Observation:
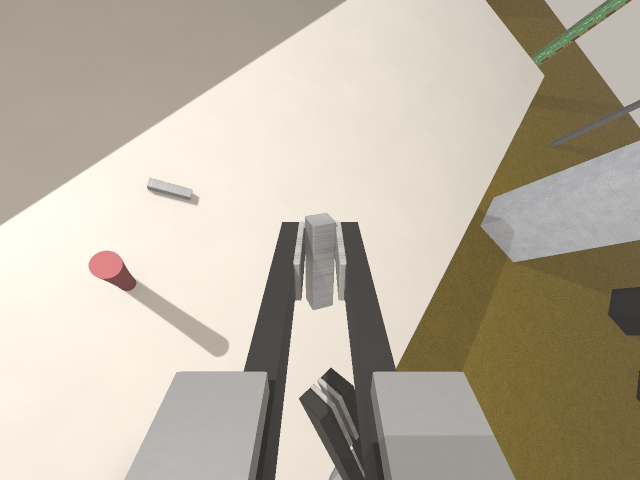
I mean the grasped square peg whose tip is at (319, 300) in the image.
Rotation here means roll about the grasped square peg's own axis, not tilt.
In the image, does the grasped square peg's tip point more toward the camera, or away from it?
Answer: Away
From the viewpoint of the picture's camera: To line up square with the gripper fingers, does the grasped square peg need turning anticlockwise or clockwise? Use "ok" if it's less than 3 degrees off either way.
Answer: Clockwise
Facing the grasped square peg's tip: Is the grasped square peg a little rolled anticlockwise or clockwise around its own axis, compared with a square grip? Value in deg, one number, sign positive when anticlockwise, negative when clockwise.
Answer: -22
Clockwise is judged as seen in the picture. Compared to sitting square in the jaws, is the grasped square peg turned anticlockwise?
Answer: Yes
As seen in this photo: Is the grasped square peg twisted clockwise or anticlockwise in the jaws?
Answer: Anticlockwise
